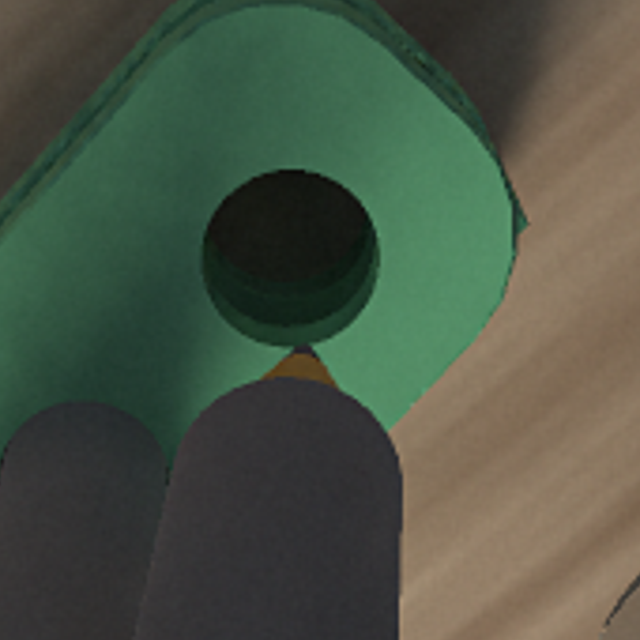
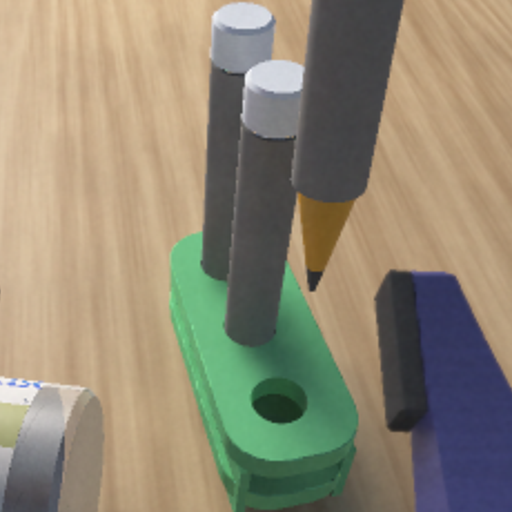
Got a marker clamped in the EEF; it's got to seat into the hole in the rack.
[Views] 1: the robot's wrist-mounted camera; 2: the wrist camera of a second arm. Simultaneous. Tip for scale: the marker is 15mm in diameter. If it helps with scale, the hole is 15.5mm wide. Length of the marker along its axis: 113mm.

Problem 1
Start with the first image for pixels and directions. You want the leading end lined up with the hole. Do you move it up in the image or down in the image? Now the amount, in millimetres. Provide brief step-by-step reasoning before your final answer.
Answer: Leading end at (304, 354), hole at (290, 259)
Gap along the axis ≈ 44.5 mm
Pushed straight in, it lands at (290, 226)
Its miss has a component of 33.0 px up in the image
Scale that way ≈ 11.59 px/mm
Offset = 33.0 / 11.59 = 2.8 mm
Answer: Down, 2.8 mm
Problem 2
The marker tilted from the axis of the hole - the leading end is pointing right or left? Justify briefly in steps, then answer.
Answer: Leading end at (304, 354)
50 mm back along its center line: (271, 614)
If it were straight, that would be at (326, 566)
The difference has a component of 54.5 px left
At about 17.17 px/mm, that's 54.5 / 17.17 = 3.2 mm
Its rear end leans asin(3.2 / 50) = 4° that way, so its leading end points right
Answer: Right
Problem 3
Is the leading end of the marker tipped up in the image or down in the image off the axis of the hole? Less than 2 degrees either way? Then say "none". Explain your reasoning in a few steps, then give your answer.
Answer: Leading end at (304, 354)
50 mm back along its center line: (271, 614)
If it were straight, that would be at (326, 566)
The difference has a component of 49.6 px down in the image
At about 16.38 px/mm, that's 49.6 / 16.38 = 3.0 mm
Its rear end leans asin(3.0 / 50) = 3° that way, so its leading end points up in the image
Answer: Up
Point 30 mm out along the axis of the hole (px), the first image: (298, 344)
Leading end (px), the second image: (311, 289)
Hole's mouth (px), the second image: (279, 399)
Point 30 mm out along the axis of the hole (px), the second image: (292, 327)
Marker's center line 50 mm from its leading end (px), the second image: (345, 78)
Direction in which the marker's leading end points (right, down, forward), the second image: [0.01, 0.71, 0.70]
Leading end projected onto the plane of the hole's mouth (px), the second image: (288, 404)
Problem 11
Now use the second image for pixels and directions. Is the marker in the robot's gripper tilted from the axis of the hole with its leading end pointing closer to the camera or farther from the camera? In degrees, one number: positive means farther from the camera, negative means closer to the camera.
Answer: -5
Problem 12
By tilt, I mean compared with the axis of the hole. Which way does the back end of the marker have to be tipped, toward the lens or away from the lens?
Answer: Toward the lens
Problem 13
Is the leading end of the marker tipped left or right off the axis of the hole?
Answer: Right
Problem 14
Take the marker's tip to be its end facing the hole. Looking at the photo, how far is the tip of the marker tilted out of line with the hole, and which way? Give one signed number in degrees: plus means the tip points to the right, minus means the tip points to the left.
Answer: 2°
